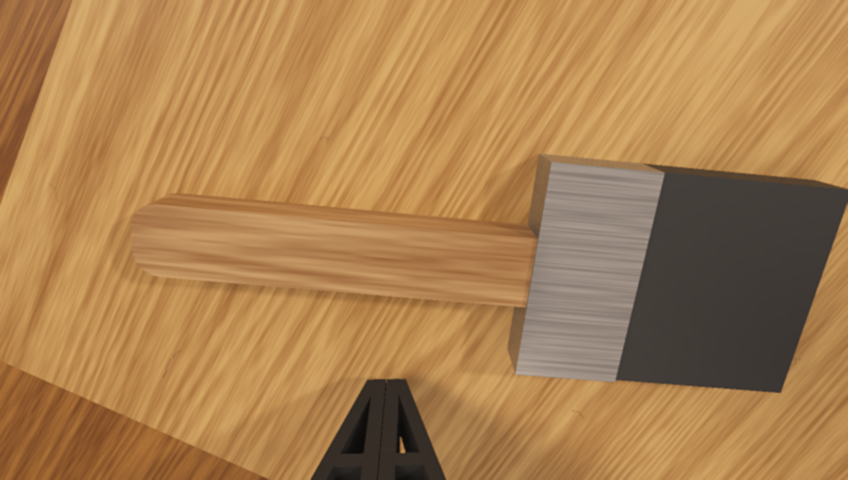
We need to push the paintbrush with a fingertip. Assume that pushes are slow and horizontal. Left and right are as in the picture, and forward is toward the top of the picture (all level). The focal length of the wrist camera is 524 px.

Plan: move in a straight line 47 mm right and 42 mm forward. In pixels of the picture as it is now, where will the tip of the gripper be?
(571, 252)

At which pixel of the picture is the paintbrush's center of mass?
(550, 267)

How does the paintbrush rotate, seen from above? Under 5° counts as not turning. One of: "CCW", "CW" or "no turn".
no turn
